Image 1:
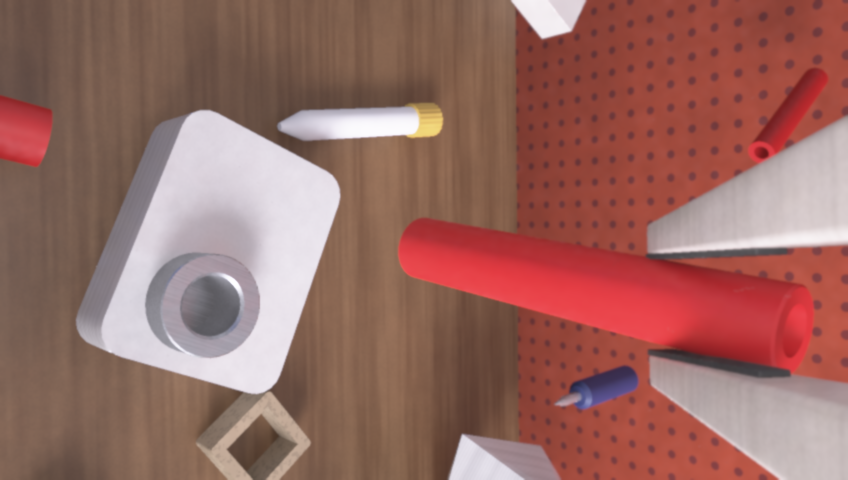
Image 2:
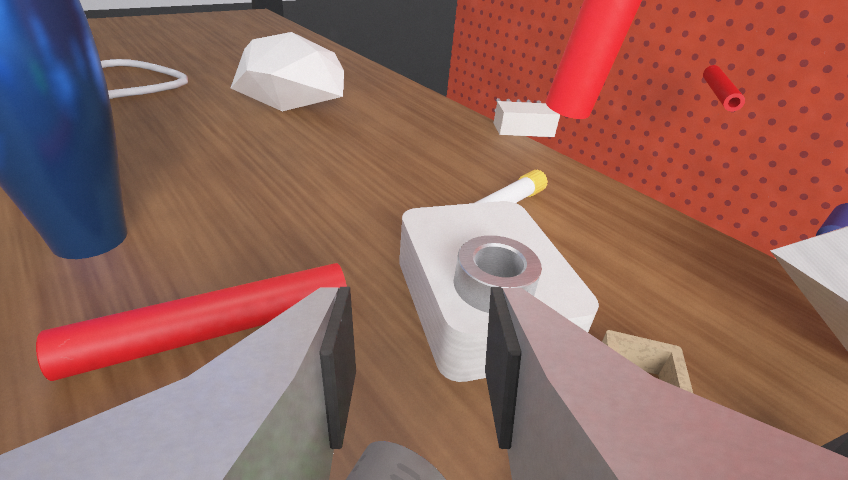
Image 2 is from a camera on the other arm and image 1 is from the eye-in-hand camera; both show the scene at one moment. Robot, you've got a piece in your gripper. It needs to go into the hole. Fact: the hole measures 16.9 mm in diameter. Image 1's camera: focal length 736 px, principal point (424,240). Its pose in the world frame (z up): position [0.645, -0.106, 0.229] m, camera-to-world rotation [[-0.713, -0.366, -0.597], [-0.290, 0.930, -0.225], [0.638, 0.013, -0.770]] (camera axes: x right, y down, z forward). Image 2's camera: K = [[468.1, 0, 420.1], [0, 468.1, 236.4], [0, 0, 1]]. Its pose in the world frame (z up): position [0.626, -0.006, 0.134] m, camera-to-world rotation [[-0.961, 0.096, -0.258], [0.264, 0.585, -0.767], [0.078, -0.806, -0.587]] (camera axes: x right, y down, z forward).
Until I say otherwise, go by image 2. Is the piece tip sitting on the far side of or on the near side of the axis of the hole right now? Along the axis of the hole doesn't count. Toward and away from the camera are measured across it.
Far side

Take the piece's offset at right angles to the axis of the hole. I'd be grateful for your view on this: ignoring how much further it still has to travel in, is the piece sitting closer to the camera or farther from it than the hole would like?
farther

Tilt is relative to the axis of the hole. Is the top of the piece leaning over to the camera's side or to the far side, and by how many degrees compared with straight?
To the camera's side, 3 degrees.

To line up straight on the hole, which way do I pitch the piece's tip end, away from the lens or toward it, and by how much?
Toward the lens, 3°

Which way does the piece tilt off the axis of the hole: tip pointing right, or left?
Left

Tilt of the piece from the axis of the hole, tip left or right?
Left

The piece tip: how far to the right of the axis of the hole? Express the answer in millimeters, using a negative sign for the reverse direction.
9.8

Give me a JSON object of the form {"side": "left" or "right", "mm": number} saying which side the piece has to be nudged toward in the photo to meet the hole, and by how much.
{"side": "left", "mm": 9.8}

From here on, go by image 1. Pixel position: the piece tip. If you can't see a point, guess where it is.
(421,247)

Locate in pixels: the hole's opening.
(213,306)

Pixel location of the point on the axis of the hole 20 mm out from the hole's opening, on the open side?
(246,312)

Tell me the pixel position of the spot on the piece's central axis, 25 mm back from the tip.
(489,262)

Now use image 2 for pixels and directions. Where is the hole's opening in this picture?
(499,259)

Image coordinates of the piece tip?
(567,107)

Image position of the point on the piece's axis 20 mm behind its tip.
(590,51)

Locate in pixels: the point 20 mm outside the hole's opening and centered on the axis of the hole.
(510,210)

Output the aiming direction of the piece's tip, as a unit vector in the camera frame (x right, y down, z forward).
[-0.18, 0.74, 0.64]

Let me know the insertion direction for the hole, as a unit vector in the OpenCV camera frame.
[-0.08, 0.81, 0.59]

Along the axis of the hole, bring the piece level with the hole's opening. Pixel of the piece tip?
(541,205)

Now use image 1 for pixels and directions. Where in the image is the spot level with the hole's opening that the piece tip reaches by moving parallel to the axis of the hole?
(337,244)

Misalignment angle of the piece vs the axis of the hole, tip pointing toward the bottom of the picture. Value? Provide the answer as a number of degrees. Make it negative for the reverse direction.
-7
